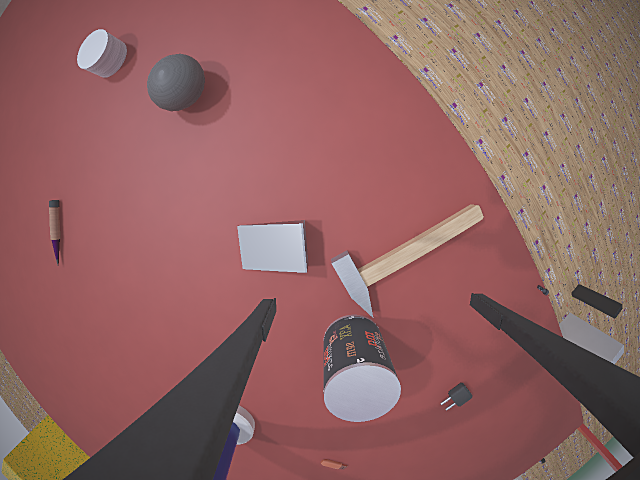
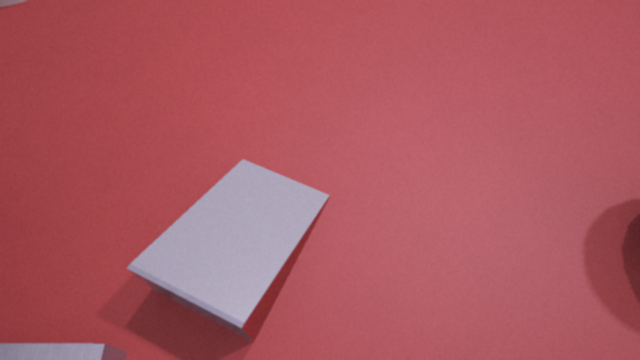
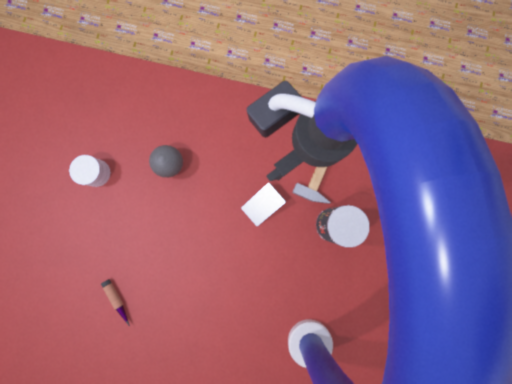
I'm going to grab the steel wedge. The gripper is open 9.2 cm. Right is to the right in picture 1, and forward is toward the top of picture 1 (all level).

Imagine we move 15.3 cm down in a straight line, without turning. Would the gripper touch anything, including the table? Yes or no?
No
